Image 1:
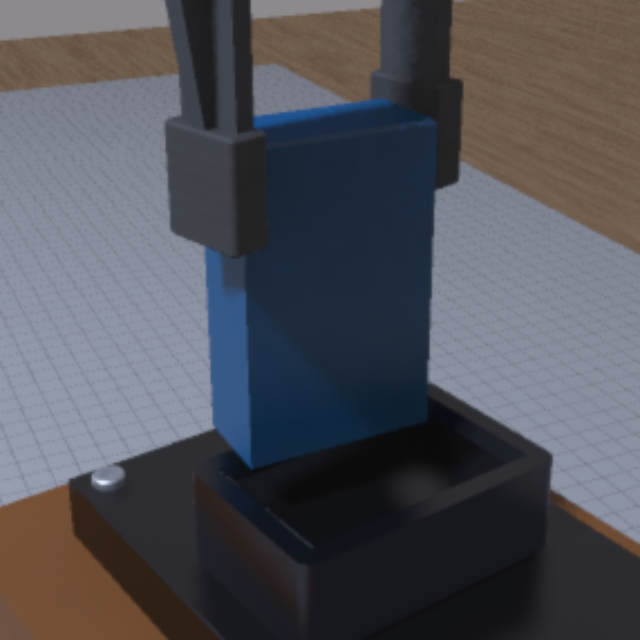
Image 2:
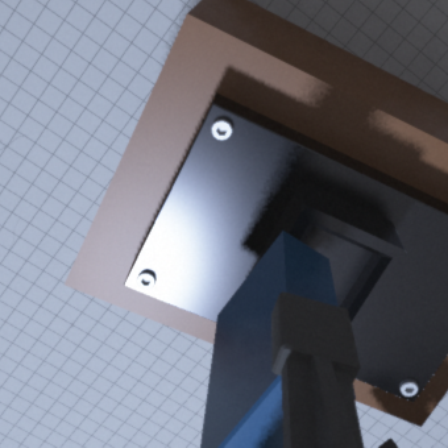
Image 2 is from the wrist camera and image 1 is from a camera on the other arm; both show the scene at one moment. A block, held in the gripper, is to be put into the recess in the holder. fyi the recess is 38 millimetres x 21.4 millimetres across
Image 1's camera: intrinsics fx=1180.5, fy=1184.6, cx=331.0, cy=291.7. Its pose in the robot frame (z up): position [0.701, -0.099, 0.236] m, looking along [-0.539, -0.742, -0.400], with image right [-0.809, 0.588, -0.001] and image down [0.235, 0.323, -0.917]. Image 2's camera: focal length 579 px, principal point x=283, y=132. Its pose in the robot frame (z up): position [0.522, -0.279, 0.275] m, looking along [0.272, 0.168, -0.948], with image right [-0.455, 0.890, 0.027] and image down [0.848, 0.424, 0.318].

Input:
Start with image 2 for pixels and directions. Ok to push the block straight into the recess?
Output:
Not yet. Twist the block 8 degrees anticlockwise, as seen from its rear end. Shift the block 11.7 mm to the right and 5.9 mm further from the camera. Then guide it straight in.
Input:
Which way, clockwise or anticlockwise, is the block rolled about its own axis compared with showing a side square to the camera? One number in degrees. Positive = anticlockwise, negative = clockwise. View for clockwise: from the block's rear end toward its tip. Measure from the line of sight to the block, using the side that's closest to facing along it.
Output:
-35
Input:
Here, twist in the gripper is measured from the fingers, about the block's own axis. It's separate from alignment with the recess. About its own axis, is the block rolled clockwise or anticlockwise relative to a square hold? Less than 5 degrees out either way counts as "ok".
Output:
Clockwise
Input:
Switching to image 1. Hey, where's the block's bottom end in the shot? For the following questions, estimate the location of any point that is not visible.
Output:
x=320, y=426
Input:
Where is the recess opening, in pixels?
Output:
x=374, y=461
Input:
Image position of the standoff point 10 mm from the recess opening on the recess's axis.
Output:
x=375, y=405
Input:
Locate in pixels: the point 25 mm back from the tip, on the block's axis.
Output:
x=319, y=286
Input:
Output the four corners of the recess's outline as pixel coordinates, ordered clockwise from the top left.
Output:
x=234, y=470, x=423, y=400, x=509, y=453, x=314, y=536
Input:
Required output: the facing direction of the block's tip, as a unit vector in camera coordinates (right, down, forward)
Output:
[0.00, 0.92, 0.40]
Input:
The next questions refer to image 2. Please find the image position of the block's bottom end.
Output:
x=272, y=285
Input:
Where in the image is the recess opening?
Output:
x=315, y=299
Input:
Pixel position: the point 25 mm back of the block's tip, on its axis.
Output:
x=273, y=346
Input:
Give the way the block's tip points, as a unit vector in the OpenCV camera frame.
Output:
[-0.03, -0.32, 0.95]
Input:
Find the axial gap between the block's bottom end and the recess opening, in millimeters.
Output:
0.7
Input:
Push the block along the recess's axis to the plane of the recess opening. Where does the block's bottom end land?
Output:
x=272, y=284
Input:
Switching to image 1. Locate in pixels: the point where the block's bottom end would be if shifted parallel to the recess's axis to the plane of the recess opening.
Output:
x=320, y=429
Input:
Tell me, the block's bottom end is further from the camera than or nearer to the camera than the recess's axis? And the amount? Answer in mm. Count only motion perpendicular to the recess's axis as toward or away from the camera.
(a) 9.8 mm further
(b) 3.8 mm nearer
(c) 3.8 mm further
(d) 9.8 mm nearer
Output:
a
